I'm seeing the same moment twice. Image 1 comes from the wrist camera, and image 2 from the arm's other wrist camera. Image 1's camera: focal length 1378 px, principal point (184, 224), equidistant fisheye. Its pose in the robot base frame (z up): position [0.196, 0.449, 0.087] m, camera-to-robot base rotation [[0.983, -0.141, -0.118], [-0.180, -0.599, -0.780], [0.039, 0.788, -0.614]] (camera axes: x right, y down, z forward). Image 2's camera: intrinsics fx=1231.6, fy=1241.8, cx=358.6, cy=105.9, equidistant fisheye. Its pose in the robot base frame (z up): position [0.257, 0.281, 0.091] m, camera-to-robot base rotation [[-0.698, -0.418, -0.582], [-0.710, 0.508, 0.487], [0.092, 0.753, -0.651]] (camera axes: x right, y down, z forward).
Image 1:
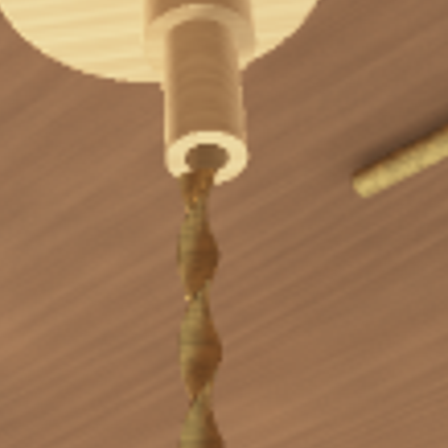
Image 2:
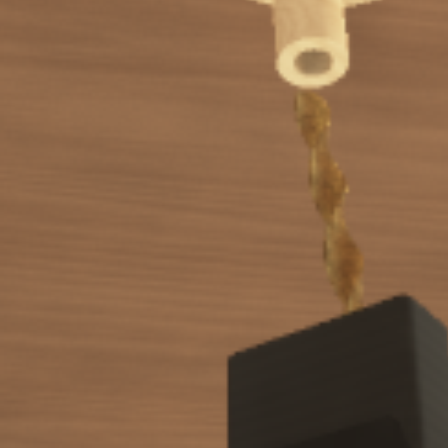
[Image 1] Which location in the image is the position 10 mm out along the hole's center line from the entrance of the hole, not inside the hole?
(212, 239)

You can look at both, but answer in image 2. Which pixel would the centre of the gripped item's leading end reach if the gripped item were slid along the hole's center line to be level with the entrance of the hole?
(307, 74)

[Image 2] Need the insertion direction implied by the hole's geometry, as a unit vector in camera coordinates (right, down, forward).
[-0.09, -0.75, 0.65]

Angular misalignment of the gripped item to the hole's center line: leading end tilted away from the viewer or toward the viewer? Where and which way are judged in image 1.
toward

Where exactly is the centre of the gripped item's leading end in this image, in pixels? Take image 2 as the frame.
(309, 97)

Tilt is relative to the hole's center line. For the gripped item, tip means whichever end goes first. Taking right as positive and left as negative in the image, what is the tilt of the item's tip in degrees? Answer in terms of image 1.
2°

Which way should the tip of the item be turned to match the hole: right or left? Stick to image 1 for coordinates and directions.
Left

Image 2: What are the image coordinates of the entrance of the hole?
(313, 63)

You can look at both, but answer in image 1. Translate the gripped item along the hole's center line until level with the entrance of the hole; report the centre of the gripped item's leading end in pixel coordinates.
(195, 148)

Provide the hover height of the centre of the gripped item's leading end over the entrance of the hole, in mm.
3.4 mm

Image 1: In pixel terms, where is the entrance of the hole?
(206, 158)

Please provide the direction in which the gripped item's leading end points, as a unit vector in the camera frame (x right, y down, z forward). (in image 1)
[-0.01, -0.84, 0.54]

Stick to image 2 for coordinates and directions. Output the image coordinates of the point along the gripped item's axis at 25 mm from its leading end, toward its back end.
(349, 286)

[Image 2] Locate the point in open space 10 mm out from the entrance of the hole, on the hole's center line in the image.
(319, 133)

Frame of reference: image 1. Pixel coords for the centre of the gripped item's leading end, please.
(196, 175)

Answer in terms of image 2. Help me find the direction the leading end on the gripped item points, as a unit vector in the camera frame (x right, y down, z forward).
[-0.18, -0.73, 0.66]

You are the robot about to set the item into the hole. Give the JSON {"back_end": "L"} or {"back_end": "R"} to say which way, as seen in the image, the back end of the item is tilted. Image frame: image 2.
{"back_end": "R"}

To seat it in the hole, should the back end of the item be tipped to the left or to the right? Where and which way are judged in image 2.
left
